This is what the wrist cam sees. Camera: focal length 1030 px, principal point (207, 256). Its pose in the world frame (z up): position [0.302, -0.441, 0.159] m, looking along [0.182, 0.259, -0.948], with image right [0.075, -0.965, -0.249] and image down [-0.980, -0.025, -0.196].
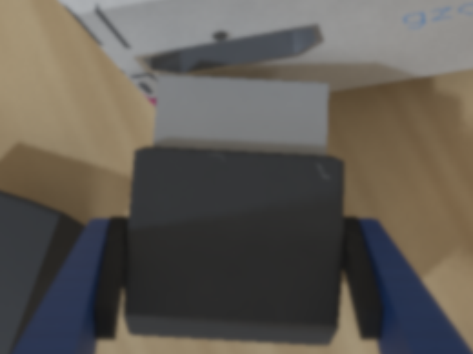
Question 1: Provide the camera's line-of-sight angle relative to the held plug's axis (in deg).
64°
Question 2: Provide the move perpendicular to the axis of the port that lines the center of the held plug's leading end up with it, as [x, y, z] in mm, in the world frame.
[-0.1, 0.4, 3.7]
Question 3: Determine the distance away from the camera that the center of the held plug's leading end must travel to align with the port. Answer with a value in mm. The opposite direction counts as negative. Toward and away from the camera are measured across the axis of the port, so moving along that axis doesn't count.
-4
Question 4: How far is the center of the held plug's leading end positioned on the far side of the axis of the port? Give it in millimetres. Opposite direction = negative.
4
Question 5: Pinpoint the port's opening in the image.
(231, 53)
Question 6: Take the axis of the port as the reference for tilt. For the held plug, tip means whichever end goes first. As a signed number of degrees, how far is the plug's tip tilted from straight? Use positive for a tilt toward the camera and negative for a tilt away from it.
-5°
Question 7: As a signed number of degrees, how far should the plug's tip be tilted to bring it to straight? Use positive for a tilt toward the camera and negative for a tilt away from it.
+5°
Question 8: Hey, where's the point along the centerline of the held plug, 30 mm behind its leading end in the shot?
(231, 300)
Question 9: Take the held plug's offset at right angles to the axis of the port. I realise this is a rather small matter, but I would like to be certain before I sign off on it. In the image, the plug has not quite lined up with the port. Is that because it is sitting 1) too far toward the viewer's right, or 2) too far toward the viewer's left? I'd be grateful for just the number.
1
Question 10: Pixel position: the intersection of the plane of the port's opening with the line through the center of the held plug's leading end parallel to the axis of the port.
(240, 63)
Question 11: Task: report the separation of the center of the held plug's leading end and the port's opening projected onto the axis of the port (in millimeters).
4 mm
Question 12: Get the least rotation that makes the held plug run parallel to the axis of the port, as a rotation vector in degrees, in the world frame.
[1, -6, 6]
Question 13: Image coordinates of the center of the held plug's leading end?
(242, 89)
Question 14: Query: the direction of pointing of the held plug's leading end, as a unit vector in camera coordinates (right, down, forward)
[0.06, -0.96, 0.29]
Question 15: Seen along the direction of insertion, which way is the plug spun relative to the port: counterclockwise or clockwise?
It's spun clockwise.
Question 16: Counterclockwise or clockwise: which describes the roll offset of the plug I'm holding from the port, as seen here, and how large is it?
Clockwise, 14°.
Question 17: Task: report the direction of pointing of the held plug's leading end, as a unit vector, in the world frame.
[0.99, 0.04, -0.10]
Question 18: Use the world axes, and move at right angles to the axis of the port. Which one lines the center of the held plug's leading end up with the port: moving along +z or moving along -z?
+z
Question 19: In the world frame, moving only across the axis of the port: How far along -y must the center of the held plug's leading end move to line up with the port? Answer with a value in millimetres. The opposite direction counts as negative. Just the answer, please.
0
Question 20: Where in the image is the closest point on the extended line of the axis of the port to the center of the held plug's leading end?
(233, 80)
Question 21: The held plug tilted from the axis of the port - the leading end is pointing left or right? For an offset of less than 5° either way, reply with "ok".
right
